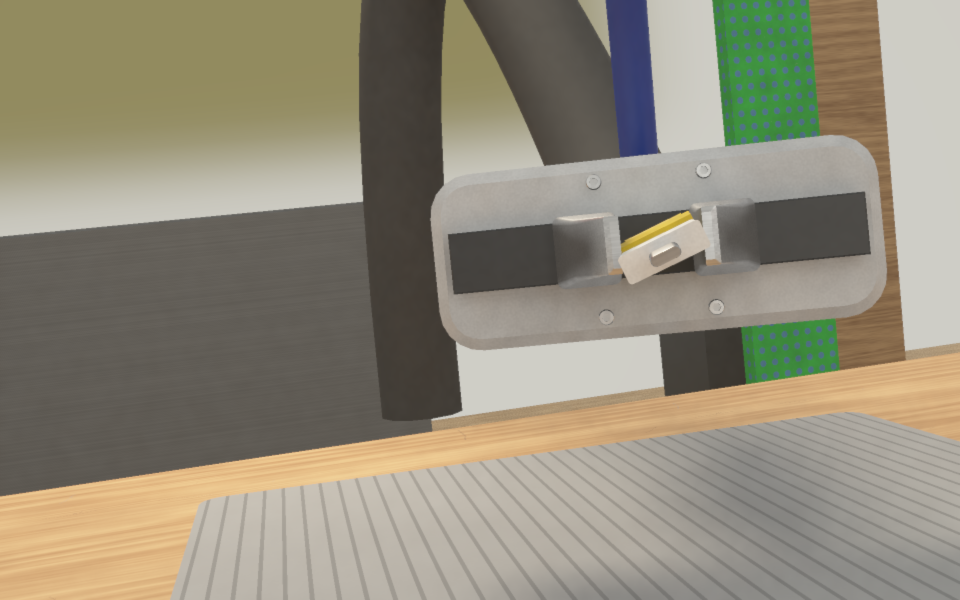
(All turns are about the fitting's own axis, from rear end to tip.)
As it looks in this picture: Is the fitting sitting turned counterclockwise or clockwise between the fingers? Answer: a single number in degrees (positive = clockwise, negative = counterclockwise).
-21
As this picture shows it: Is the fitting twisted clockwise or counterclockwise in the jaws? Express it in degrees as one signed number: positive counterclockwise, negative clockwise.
21
